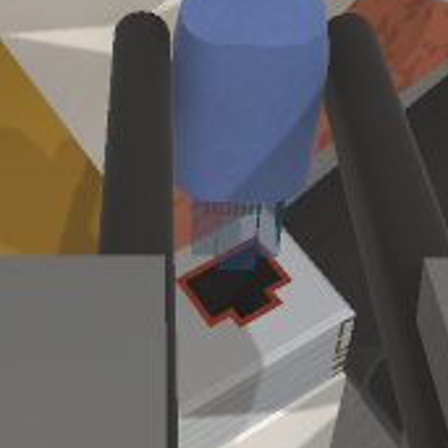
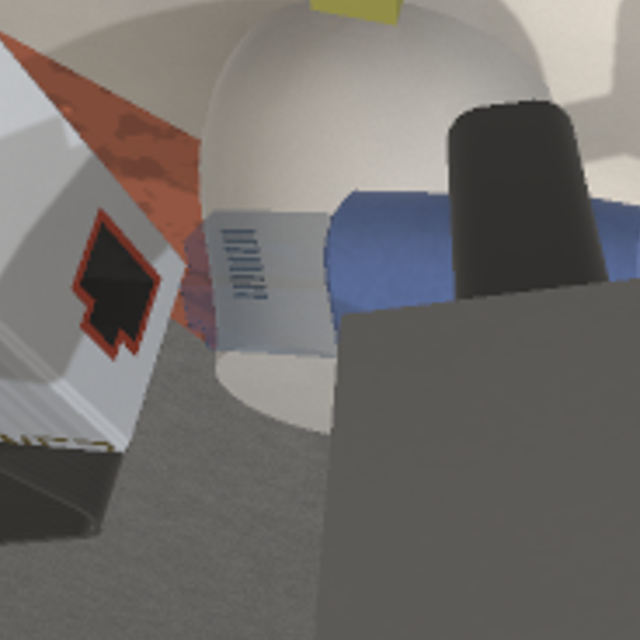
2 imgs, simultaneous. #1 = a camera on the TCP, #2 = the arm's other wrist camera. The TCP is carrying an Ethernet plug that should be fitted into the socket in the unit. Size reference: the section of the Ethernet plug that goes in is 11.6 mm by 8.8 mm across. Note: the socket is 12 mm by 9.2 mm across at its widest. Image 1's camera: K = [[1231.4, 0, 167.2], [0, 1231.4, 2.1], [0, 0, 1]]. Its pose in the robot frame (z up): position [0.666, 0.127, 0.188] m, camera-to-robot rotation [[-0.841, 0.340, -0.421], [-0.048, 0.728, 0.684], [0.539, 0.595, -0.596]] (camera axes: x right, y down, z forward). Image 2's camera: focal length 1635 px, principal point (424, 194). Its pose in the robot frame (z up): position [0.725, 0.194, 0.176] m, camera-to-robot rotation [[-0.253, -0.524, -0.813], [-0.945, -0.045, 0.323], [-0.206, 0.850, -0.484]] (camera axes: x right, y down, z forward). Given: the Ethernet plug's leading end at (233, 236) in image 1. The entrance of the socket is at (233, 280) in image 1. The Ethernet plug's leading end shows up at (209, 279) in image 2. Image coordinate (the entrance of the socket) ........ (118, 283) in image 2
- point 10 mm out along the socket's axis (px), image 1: (237, 239)
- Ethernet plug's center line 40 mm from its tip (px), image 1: (251, 29)
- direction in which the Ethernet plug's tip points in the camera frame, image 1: [-0.01, 0.71, 0.70]
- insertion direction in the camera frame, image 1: [-0.01, 0.71, 0.70]
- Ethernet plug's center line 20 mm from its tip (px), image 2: (404, 288)
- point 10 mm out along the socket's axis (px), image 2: (209, 287)
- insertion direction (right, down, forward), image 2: [-0.93, -0.02, 0.36]
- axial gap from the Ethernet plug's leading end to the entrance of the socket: 9.7 mm
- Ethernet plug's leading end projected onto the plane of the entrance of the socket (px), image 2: (120, 275)
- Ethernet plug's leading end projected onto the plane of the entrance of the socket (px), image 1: (229, 276)

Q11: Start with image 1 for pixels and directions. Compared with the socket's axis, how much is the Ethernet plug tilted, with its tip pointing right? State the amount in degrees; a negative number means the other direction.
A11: 0

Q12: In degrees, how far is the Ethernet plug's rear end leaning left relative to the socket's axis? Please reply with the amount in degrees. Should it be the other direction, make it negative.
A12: 0

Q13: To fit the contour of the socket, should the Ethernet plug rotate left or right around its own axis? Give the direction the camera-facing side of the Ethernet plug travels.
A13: right

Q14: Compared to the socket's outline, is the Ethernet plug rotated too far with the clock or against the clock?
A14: with

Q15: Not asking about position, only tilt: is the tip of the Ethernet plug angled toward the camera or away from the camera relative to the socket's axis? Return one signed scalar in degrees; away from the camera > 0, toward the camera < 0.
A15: 0

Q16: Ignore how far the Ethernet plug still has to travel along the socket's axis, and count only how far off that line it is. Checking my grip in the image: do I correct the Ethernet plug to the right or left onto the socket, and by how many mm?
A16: Right, 0.6 mm

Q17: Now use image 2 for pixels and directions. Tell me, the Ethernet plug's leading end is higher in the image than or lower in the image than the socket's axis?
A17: higher

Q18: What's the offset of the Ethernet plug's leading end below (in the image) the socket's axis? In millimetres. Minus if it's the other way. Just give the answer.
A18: -0.8

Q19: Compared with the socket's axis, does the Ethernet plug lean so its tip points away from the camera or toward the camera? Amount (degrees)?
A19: 0°
